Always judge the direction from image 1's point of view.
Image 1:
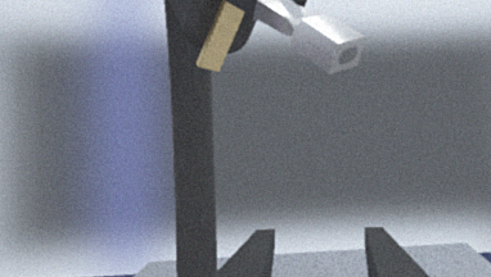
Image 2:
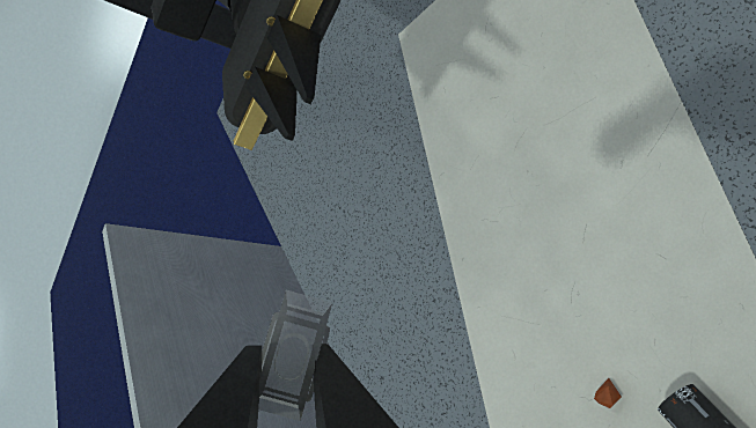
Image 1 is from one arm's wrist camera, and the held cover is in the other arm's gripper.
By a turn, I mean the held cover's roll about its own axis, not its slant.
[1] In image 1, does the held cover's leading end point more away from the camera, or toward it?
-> toward

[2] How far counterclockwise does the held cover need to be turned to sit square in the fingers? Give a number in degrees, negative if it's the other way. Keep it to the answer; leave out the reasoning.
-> -16.3
